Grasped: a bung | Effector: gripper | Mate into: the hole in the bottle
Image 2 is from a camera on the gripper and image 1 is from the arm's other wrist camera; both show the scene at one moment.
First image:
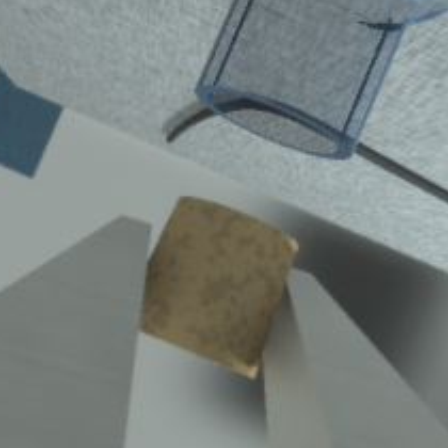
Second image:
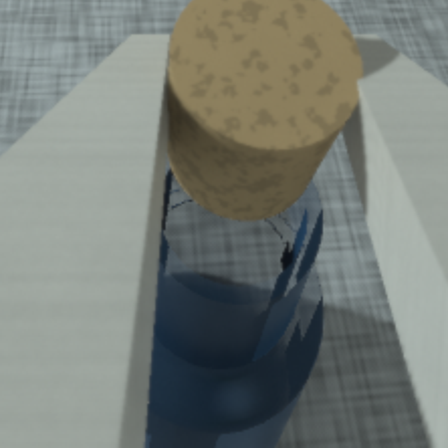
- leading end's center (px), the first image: x=237, y=223
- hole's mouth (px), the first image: x=272, y=124
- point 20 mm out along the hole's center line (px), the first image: x=230, y=222
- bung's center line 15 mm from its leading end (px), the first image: x=207, y=297
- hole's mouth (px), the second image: x=233, y=206
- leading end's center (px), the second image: x=241, y=143
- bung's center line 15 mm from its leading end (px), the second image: x=255, y=94
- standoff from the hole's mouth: 19.6 mm
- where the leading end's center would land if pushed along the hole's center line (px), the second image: x=226, y=206
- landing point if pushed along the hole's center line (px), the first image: x=278, y=127
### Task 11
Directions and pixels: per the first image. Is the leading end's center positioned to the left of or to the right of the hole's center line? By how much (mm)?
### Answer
1.3 mm right
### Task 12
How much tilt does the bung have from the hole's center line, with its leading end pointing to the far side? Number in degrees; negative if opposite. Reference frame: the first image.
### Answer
5
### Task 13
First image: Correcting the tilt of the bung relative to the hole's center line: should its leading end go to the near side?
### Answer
yes
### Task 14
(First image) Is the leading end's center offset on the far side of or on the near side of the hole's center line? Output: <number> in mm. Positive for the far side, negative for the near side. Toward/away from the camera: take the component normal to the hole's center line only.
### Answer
0.1
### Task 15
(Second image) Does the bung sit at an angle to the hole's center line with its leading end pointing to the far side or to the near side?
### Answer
far side
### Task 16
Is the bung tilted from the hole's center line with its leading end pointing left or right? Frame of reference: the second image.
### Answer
left
